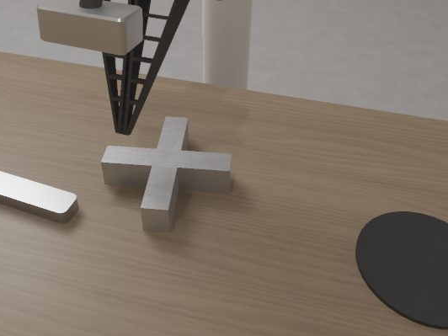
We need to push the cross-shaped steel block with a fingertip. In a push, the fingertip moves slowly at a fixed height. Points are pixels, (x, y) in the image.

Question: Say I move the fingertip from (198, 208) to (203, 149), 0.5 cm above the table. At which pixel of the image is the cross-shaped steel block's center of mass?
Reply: (167, 169)

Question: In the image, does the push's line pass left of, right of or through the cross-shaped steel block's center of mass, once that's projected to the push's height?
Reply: Right of it

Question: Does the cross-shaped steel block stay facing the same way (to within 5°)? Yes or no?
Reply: No
